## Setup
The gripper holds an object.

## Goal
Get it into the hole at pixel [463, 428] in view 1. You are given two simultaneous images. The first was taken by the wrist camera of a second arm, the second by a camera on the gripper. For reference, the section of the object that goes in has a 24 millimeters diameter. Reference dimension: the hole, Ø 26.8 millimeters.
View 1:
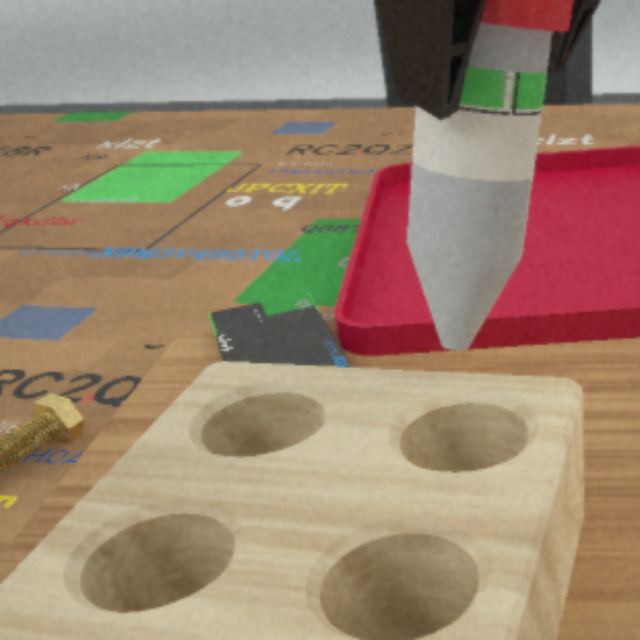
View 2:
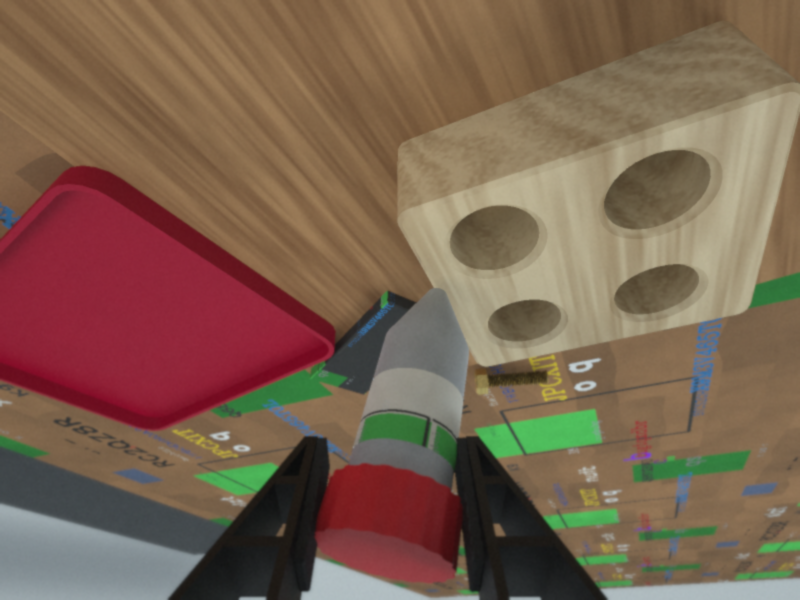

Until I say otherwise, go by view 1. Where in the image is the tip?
[455, 345]
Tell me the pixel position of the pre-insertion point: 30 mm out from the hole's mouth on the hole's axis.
[448, 291]
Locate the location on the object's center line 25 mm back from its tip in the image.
[466, 230]
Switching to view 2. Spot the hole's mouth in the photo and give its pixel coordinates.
[494, 244]
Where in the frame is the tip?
[437, 294]
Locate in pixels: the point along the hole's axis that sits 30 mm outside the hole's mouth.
[509, 325]
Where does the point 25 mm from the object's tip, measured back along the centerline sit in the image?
[424, 357]
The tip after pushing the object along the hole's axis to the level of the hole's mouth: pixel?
[436, 276]
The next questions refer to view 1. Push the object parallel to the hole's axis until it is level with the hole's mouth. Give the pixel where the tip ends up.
[458, 376]
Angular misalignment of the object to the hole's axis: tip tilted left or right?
Left
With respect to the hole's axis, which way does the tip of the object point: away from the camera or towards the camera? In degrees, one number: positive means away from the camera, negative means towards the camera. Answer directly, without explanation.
-5.8
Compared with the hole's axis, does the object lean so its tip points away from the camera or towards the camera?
Towards
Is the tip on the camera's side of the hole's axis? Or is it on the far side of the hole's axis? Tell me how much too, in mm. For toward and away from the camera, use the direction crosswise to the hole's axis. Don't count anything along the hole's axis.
22 mm to the far side
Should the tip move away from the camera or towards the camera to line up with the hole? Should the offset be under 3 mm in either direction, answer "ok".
Towards
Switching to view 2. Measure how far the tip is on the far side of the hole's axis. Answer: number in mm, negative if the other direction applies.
+11
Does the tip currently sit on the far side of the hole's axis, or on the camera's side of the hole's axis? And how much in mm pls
11 mm to the far side
